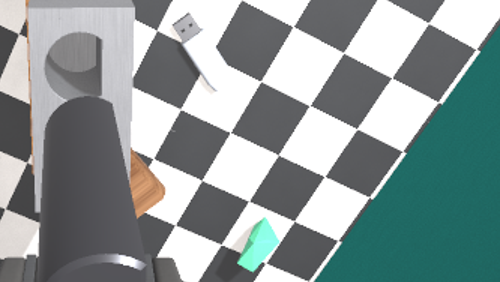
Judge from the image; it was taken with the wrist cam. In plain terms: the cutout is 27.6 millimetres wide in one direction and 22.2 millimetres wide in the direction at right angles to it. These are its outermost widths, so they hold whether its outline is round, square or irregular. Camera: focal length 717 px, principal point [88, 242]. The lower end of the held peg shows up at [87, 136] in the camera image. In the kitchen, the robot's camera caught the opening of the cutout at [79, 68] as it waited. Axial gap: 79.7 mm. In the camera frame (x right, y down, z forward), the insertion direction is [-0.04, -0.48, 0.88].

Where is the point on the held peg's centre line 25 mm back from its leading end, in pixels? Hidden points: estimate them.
[90, 170]
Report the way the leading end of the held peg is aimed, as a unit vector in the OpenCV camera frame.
[-0.04, -0.48, 0.88]
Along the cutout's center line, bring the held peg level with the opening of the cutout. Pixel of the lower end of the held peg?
[79, 65]
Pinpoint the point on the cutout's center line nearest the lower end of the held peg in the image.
[86, 140]
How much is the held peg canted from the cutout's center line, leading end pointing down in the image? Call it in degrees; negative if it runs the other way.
0
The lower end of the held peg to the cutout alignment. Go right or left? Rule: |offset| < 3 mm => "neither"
neither
